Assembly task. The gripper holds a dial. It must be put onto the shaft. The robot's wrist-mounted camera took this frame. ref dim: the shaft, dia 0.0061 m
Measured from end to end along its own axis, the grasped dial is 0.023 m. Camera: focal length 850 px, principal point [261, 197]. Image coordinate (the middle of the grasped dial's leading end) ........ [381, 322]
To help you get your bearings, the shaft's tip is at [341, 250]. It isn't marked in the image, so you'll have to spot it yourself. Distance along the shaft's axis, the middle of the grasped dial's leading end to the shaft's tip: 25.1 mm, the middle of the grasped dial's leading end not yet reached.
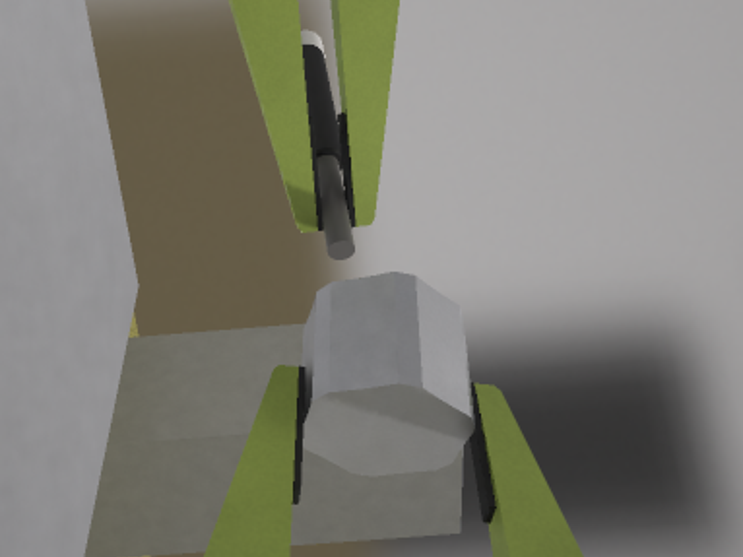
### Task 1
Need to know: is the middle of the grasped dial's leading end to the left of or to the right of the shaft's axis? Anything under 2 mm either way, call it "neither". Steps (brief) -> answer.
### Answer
Leading end at [381, 322], shaft at [341, 250]
Gap along the axis ≈ 25.1 mm
Pushed straight on, it lands at [361, 227]
Its miss has a component of 24.6 px to the right
Scale that way ≈ 4.72 px/mm
Offset = 24.6 / 4.72 = 5.2 mm
So: right

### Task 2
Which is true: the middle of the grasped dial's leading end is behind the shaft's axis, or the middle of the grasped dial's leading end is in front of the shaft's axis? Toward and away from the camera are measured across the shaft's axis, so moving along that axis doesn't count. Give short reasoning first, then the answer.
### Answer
Leading end at [381, 322], shaft at [341, 250]
Gap along the axis ≈ 25.1 mm
Pushed straight on, it lands at [361, 227]
Its miss has a component of 18.8 px toward the viewer
Scale that way ≈ 3.21 px/mm
Offset = 18.8 / 3.21 = 5.9 mm
So: in front

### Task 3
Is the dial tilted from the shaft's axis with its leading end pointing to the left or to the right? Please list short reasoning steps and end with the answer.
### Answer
Leading end at [381, 322]
20 mm back along its center line: [384, 415]
If it were straight, that would be at [401, 414]
The difference has a component of 16.8 px to the left
At about 5.86 px/mm, that's 16.8 / 5.86 = 2.9 mm
Its back end leans asin(2.9 / 20) = 8° that way, so its leading end points to the right
So: right
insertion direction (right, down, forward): [-0.06, -0.69, 0.73]
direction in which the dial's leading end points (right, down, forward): [0.08, -0.69, 0.72]
